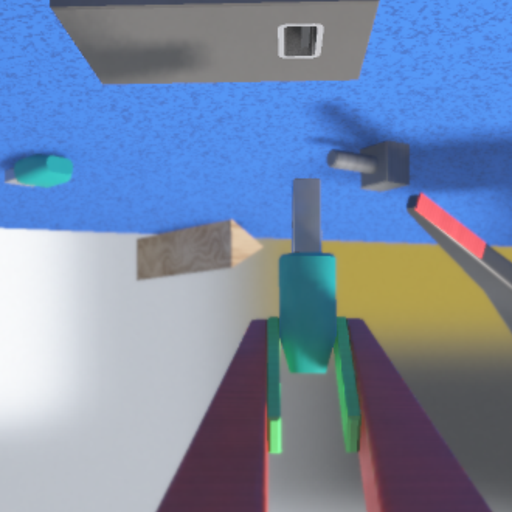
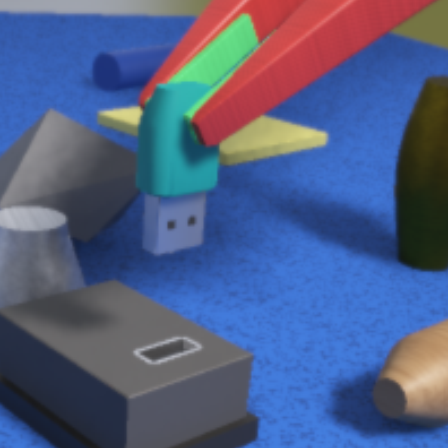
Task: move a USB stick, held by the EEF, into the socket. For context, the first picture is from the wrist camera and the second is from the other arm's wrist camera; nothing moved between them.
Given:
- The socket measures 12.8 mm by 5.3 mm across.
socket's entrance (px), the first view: [300, 41]
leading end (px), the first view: [305, 185]
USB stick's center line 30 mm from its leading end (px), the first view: [307, 366]
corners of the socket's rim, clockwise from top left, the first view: [284, 26], [317, 25], [314, 55], [284, 56]
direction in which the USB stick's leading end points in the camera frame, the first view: [-0.01, -1.00, 0.02]
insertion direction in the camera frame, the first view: [-0.01, -1.00, 0.02]
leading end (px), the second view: [172, 247]
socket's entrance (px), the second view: [168, 349]
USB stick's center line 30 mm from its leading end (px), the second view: [183, 90]
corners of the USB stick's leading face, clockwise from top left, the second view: [141, 248], [187, 238], [202, 245], [156, 256]
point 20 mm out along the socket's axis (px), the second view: [174, 261]
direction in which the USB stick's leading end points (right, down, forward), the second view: [-0.07, 0.87, 0.49]
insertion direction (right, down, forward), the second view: [-0.07, 0.87, 0.49]
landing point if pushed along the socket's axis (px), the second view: [165, 352]
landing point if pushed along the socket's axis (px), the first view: [304, 44]
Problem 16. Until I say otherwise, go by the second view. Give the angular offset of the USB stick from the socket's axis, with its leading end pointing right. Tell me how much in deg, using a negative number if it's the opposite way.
0.0
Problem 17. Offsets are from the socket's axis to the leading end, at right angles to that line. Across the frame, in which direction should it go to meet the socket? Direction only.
right
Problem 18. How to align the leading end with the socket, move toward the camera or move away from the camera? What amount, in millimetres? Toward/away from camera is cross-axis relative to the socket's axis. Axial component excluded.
away, 1.5 mm
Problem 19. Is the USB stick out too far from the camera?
No
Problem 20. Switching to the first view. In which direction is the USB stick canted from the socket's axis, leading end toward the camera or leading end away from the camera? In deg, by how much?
0.0 degrees
